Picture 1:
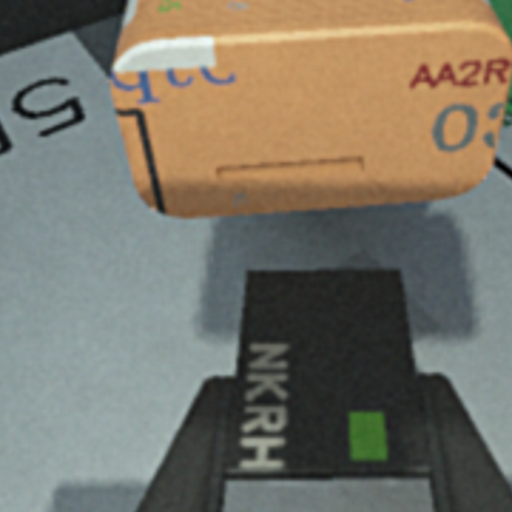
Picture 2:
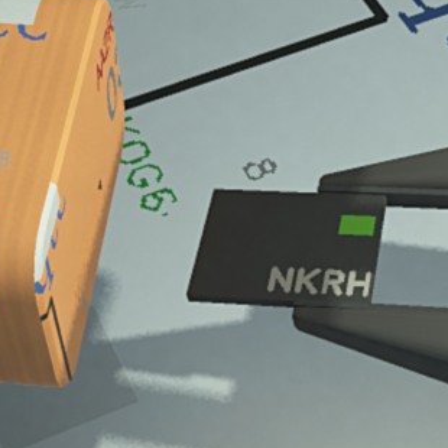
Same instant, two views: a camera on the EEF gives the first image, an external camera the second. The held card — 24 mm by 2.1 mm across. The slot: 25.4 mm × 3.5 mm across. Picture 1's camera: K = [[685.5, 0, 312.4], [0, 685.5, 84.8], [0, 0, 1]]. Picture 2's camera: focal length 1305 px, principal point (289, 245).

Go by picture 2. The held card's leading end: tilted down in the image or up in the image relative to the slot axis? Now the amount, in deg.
Down, 1.3 degrees
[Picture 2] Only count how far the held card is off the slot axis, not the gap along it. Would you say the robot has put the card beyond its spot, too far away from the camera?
Yes
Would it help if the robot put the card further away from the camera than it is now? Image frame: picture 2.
No
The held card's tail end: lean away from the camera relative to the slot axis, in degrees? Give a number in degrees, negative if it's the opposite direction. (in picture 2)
-9.7
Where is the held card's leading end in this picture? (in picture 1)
(323, 273)
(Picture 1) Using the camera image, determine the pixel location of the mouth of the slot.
(289, 169)
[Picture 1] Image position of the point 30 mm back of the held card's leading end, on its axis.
(327, 459)
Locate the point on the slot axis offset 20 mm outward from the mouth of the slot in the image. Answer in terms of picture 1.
(297, 263)
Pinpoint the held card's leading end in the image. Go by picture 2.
(200, 243)
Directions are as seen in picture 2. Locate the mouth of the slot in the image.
(88, 239)
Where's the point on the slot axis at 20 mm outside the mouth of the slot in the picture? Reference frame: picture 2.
(202, 247)
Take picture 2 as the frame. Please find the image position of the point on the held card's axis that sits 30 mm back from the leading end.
(366, 251)
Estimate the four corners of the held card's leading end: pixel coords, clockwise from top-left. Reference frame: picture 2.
(213, 188), (215, 195), (187, 301), (185, 294)
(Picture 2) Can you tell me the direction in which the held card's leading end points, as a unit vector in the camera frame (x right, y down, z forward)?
[-0.98, -0.05, 0.21]
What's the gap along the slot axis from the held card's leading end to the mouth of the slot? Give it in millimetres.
19.0 mm
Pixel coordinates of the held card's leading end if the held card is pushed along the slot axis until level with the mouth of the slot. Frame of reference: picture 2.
(95, 236)
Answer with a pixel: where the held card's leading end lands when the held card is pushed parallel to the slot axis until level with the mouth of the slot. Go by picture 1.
(313, 184)
